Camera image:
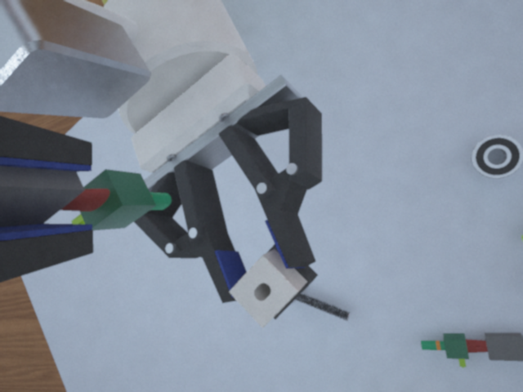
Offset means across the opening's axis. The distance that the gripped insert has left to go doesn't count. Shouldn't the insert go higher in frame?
No
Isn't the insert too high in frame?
Yes
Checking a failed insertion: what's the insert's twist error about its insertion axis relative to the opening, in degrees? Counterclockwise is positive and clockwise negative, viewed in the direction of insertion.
-15.9°
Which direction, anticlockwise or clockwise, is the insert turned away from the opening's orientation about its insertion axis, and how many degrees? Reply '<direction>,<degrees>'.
clockwise,15.9
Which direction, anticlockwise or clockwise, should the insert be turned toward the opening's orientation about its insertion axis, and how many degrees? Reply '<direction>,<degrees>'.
anticlockwise,15.9
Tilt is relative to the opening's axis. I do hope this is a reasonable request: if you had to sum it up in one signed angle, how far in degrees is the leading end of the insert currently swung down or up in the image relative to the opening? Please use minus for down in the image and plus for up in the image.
-2.4°
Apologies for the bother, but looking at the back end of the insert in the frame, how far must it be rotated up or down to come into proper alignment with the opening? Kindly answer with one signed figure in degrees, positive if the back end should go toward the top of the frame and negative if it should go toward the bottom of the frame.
-2.4°
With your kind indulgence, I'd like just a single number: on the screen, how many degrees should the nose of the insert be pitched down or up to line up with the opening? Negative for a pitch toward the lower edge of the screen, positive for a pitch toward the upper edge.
+2.4°
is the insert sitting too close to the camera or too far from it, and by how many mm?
too far from the camera, 13.4 mm
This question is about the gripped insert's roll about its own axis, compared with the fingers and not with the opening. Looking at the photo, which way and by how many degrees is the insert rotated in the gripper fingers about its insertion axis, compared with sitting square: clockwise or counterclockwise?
counterclockwise, 31.1°
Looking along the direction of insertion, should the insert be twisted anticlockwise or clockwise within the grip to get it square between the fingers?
clockwise
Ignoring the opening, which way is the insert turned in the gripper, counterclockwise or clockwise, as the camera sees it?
It's turned counterclockwise in the gripper.
